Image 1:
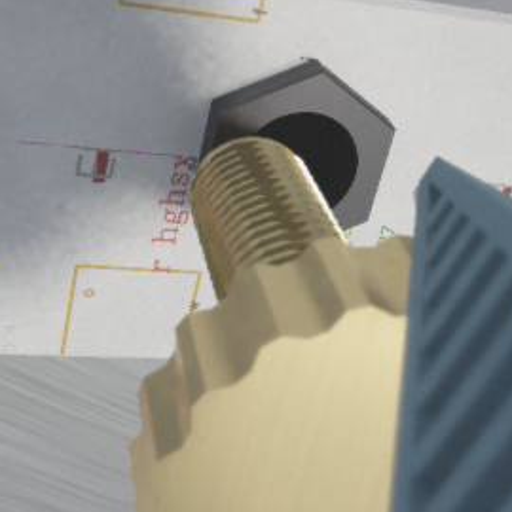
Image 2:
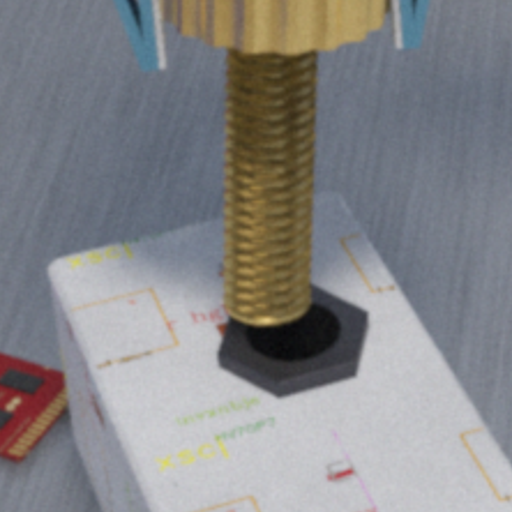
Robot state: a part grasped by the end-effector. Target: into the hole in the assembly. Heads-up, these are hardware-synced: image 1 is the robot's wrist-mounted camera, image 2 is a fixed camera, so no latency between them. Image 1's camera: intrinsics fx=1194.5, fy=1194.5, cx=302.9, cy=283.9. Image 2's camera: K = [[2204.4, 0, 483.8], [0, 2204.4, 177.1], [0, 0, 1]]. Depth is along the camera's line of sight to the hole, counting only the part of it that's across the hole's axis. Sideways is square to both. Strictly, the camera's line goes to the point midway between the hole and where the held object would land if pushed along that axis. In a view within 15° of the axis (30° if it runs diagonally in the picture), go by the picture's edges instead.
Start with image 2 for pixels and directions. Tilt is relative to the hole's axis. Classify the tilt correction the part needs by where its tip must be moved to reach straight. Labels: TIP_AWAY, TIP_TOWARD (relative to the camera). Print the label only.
TIP_AWAY
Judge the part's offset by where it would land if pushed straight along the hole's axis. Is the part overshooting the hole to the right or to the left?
left
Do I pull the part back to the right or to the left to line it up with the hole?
right
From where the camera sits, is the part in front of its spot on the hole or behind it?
behind
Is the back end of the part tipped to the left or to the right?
right
